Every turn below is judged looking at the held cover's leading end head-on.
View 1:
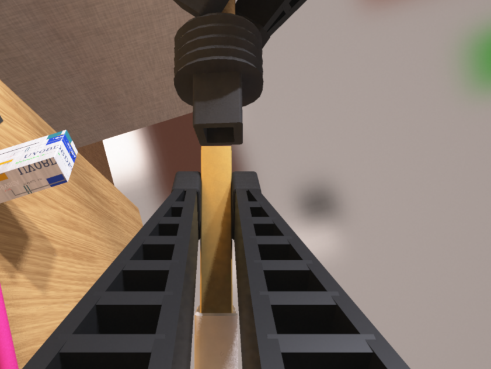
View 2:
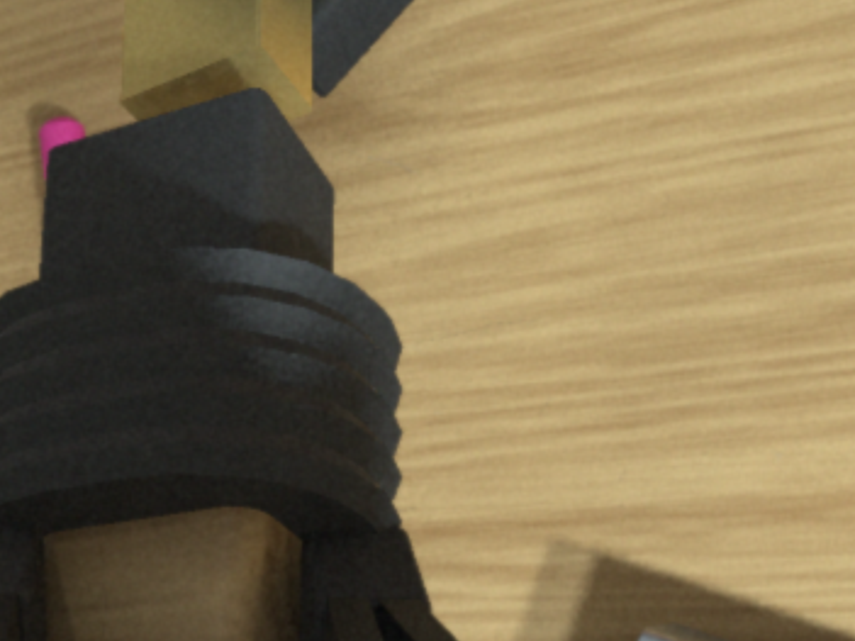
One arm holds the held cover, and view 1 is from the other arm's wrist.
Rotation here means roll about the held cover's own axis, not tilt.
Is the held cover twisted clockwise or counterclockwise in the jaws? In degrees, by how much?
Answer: Clockwise, 28°
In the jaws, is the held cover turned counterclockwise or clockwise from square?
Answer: Clockwise
